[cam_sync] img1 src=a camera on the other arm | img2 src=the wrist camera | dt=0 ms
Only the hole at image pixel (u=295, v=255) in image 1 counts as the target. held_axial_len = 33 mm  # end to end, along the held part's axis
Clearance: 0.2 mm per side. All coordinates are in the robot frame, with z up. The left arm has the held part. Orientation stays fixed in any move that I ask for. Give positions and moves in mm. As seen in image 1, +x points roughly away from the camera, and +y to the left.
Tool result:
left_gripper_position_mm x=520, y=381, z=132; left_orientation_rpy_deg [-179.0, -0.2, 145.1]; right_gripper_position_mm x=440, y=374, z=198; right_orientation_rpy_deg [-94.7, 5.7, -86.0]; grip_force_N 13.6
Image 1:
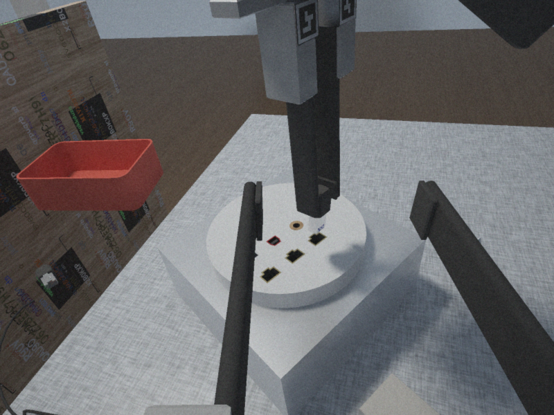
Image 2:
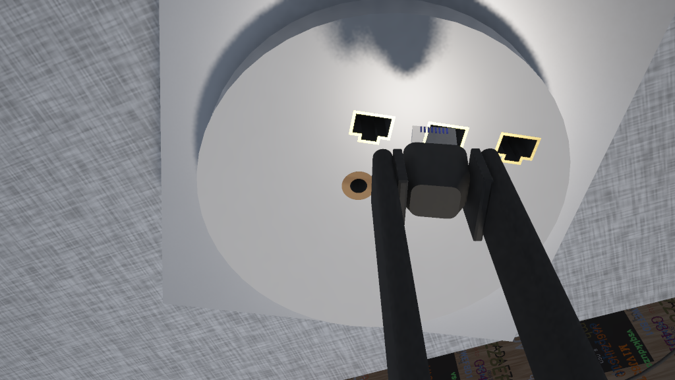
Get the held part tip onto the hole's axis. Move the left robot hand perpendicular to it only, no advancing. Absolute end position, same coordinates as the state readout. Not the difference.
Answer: x=520, y=398, z=132
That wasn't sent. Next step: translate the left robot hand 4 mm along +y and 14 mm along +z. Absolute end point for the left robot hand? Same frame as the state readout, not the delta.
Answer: x=520, y=385, z=146
